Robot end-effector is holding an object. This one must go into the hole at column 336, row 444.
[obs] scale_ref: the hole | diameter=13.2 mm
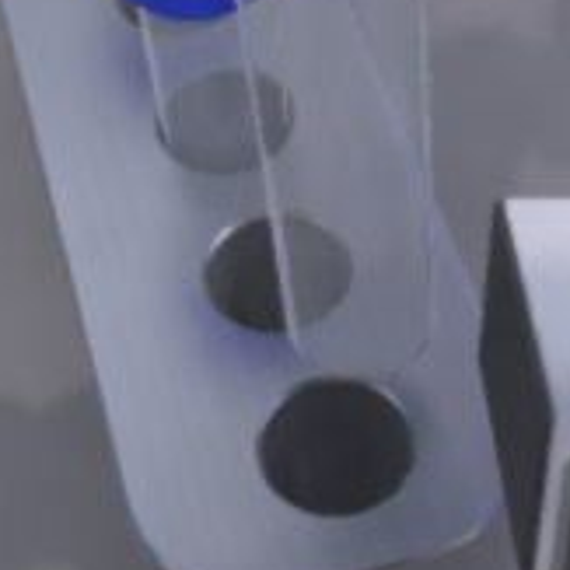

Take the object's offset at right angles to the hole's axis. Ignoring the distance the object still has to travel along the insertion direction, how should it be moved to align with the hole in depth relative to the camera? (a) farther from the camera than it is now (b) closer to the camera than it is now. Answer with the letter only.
b
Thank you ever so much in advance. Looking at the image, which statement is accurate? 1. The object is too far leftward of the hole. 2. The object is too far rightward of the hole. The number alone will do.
2
